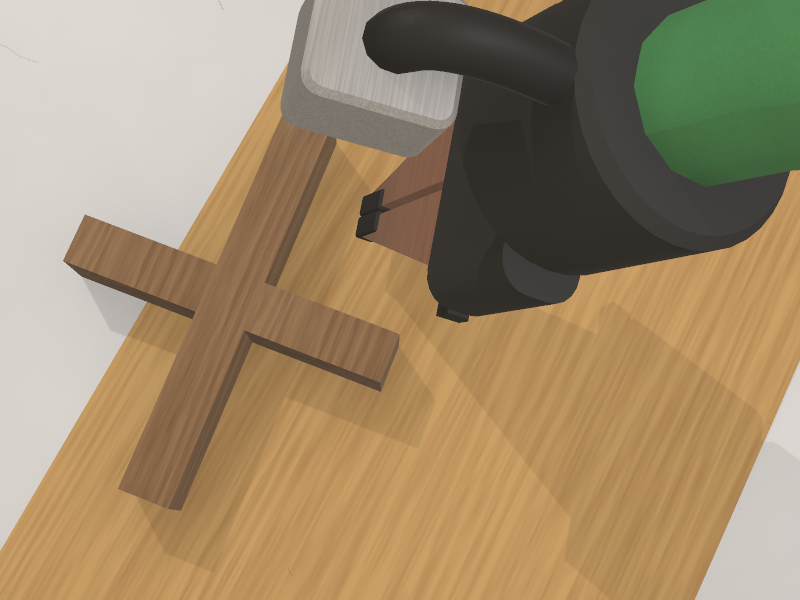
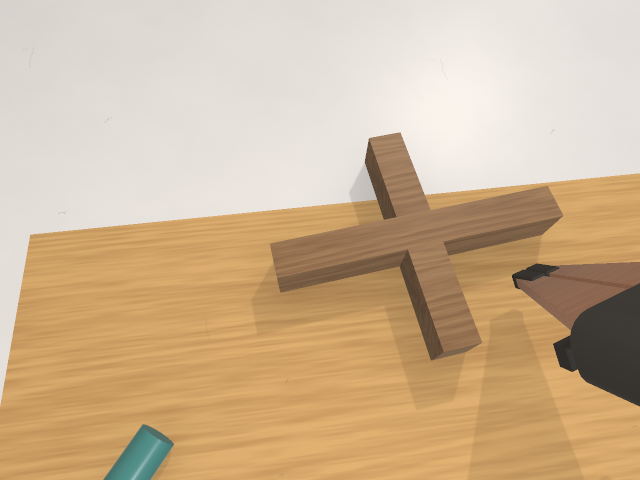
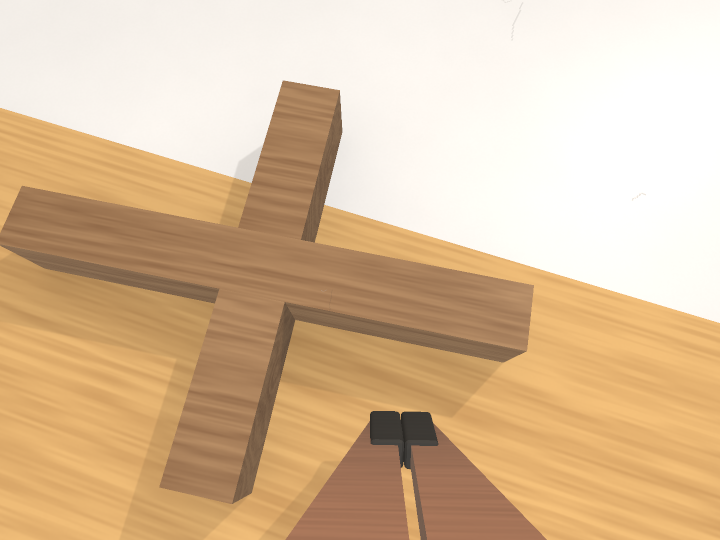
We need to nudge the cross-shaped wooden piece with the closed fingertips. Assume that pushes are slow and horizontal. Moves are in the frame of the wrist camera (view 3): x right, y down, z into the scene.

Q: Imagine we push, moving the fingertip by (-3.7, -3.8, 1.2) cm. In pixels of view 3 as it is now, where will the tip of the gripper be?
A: (267, 274)

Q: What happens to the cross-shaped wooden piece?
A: It slides along with almost no turn.

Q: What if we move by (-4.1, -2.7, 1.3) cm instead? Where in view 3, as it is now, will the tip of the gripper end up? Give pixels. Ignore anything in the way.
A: (252, 314)
